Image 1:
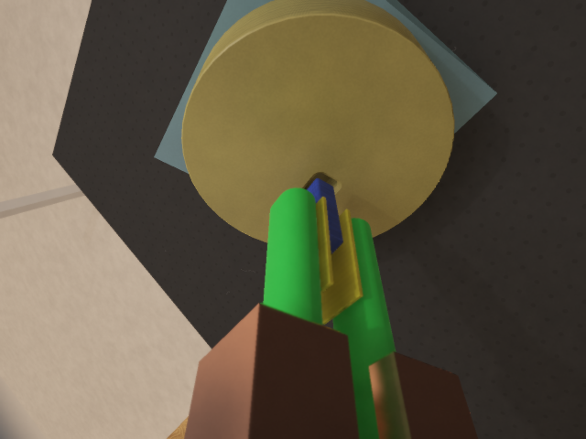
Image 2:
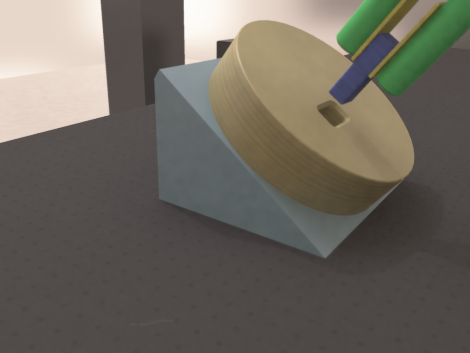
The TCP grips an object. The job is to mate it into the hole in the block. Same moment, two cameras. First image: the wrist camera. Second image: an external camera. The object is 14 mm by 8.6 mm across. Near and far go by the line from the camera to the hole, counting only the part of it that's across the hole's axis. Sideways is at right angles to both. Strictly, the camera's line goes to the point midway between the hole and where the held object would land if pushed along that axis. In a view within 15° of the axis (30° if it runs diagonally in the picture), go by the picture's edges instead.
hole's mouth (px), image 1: (318, 192)
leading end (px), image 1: (315, 194)
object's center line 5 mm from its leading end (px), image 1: (316, 201)
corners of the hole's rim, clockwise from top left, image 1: (319, 173), (339, 184), (317, 209), (297, 198)
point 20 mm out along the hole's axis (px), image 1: (320, 225)
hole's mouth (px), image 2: (333, 113)
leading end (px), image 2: (340, 96)
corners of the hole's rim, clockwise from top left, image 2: (318, 108), (333, 101), (348, 118), (334, 125)
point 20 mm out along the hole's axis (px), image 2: (364, 81)
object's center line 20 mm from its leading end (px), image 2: (371, 61)
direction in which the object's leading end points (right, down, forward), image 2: [-0.53, 0.64, 0.56]
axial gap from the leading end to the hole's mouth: 0.007 m
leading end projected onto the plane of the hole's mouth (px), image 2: (330, 106)
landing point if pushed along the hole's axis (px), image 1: (314, 184)
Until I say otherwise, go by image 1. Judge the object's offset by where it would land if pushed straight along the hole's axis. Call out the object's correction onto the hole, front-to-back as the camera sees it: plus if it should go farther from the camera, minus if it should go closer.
+4 mm
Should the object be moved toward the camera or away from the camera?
away from the camera
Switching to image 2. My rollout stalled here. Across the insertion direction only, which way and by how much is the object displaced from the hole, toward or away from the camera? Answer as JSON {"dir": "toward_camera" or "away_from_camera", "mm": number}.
{"dir": "away_from_camera", "mm": 3}
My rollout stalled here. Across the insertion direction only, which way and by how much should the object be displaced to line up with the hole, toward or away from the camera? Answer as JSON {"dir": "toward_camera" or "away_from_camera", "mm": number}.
{"dir": "toward_camera", "mm": 3}
